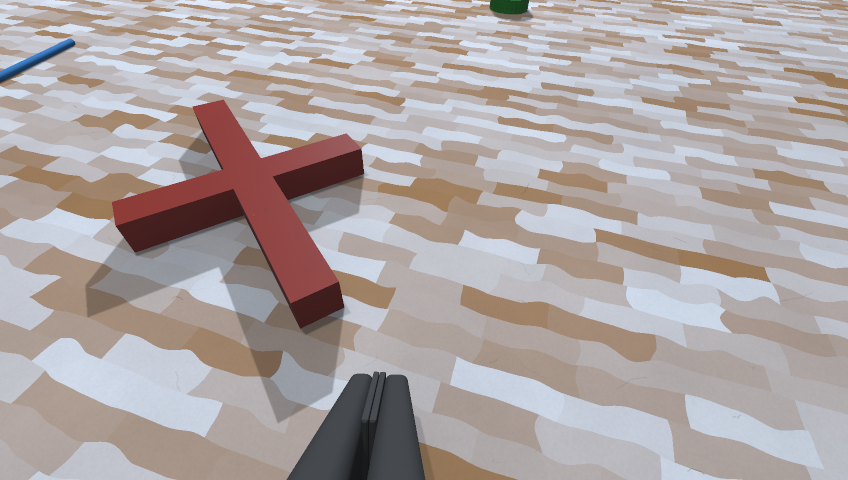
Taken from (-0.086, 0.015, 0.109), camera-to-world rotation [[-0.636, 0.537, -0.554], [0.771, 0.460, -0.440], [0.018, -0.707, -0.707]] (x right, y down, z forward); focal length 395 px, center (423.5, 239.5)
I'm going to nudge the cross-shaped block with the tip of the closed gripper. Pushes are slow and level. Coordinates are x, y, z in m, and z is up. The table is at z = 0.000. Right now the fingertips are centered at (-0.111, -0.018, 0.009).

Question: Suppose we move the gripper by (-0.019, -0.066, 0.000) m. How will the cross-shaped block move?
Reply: It slides along with almost no turn.

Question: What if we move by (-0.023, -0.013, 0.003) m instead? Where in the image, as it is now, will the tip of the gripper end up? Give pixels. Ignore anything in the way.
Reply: (402, 312)

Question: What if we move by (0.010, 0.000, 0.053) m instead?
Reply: (307, 304)

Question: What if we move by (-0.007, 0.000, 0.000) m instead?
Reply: (399, 383)

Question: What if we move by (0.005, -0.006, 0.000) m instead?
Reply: (346, 404)

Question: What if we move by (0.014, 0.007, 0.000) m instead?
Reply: (359, 473)
